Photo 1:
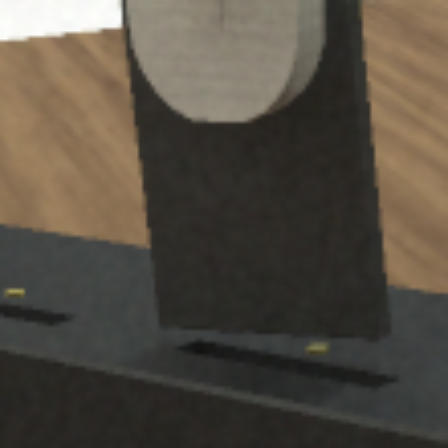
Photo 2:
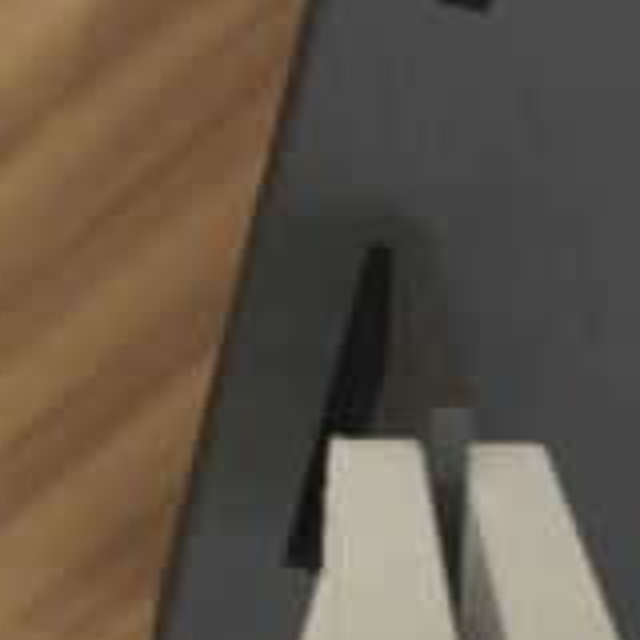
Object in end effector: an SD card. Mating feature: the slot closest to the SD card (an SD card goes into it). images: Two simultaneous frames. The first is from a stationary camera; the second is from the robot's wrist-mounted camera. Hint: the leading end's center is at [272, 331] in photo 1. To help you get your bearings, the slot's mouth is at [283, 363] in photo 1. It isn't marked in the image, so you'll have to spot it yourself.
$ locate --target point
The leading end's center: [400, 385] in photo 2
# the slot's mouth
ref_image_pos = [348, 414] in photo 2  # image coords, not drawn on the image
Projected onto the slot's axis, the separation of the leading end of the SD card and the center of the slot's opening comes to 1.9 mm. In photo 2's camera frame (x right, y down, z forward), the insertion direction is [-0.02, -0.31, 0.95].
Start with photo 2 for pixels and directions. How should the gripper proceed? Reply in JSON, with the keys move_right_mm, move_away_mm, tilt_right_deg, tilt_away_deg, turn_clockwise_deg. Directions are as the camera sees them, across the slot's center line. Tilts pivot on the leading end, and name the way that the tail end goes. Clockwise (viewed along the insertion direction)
{"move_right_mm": -3.8, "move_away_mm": 2.6, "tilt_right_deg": 0, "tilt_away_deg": 2, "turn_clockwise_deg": 11}
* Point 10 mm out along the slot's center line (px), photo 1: [275, 255]
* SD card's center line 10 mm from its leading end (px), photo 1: [261, 224]
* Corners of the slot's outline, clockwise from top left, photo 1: [172, 349], [199, 340], [403, 378], [375, 388]
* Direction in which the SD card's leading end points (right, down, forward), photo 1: [0.12, 0.95, 0.28]
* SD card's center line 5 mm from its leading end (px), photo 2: [405, 415]
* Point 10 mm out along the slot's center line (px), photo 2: [353, 481]
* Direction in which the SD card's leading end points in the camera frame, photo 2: [-0.02, -0.28, 0.96]
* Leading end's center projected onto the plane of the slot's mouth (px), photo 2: [399, 374]
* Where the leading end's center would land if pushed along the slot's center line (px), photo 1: [274, 350]

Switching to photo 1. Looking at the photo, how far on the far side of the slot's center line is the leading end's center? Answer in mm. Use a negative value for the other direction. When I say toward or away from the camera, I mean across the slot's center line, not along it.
4.5

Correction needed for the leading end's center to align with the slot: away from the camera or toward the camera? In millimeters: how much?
4.5 mm toward
